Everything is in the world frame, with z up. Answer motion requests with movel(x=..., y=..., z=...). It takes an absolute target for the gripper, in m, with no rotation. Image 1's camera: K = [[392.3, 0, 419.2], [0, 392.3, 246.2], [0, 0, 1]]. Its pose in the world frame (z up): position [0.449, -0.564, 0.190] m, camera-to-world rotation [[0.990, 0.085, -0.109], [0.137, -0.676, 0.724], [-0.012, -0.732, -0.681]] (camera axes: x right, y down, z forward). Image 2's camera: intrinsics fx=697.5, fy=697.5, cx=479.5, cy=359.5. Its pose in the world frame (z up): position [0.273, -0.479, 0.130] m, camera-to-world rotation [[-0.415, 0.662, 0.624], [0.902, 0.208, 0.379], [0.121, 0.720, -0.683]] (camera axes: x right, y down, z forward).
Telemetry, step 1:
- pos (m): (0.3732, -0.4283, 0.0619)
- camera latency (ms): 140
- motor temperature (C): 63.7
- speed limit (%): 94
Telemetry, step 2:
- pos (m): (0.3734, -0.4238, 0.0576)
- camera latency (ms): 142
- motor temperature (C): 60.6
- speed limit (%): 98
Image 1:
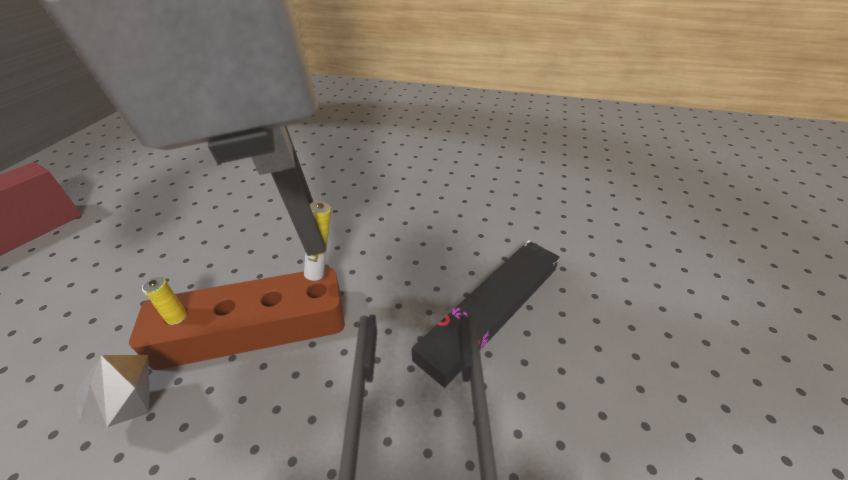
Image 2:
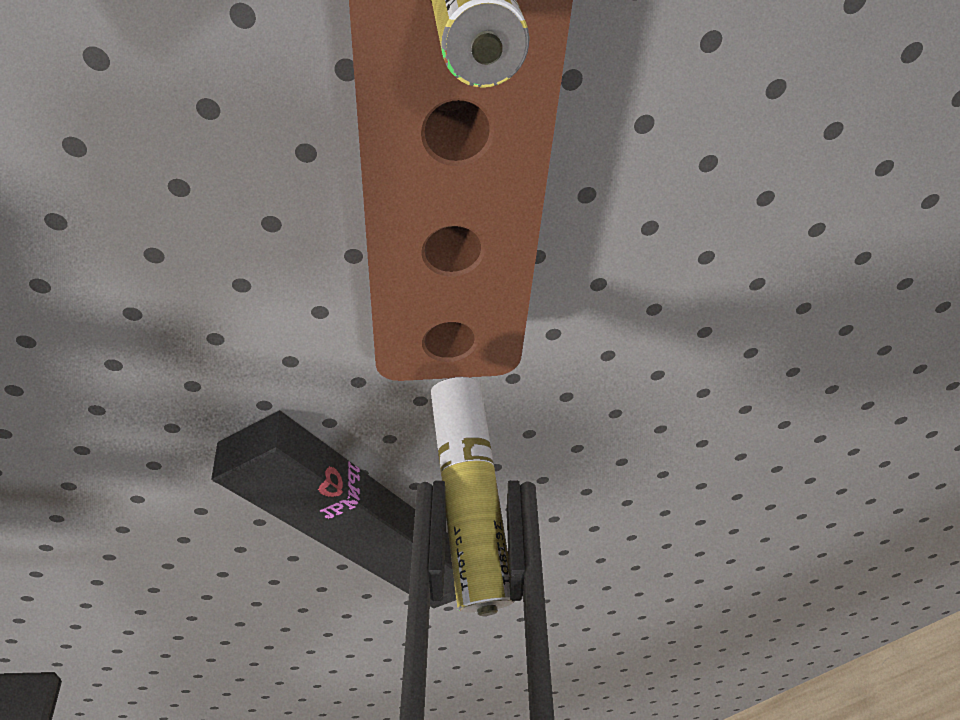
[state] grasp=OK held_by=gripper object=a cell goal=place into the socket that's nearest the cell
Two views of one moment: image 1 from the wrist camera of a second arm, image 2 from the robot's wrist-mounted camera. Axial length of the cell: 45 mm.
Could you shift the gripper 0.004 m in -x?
movel(x=0.3694, y=-0.4238, z=0.0576)

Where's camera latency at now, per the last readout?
142 ms

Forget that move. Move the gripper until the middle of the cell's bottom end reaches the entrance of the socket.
movel(x=0.3726, y=-0.4242, z=0.0451)
